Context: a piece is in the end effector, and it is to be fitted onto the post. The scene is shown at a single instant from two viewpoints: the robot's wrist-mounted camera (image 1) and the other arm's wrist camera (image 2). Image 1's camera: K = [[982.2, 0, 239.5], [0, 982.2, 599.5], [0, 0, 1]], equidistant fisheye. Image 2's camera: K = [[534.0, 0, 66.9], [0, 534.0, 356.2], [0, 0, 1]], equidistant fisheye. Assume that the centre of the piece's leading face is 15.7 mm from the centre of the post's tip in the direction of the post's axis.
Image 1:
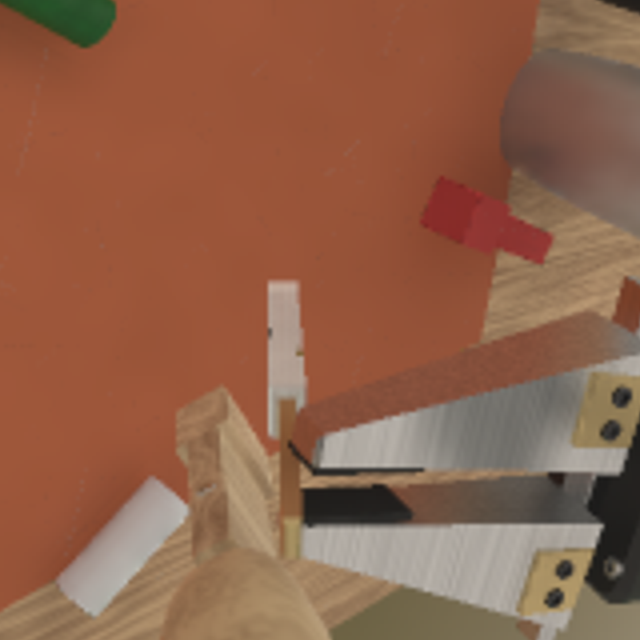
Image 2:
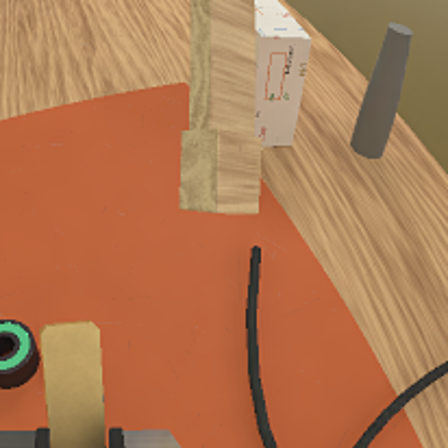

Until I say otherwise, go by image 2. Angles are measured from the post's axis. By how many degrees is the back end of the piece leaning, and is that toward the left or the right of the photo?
5.7°, toward the right.

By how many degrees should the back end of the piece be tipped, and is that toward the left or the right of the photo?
5.7°, toward the left.

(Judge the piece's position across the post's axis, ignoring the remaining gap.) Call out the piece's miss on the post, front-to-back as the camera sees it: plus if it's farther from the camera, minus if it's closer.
+19 mm

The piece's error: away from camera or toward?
Away from the camera.

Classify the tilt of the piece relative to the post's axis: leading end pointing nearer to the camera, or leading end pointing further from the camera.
further

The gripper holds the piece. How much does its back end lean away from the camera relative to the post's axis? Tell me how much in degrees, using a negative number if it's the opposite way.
-4.0

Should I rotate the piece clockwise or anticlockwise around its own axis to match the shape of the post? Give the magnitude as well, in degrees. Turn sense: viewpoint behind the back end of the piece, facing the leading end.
clockwise, 28.7°

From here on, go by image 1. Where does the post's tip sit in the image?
(291, 542)

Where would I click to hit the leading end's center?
(221, 433)

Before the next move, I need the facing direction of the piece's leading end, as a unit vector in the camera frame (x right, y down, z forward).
[-0.07, -0.53, 0.84]

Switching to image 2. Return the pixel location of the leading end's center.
(219, 211)

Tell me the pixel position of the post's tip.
(68, 323)

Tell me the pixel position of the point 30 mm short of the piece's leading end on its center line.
(224, 49)

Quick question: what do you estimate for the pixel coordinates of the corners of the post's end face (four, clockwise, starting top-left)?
(45, 324), (89, 320), (91, 322), (46, 326)

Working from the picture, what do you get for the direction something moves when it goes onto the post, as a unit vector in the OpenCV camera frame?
[0.07, 0.97, 0.24]

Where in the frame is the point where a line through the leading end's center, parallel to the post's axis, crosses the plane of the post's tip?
(222, 298)

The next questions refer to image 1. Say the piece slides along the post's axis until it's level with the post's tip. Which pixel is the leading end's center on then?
(225, 389)
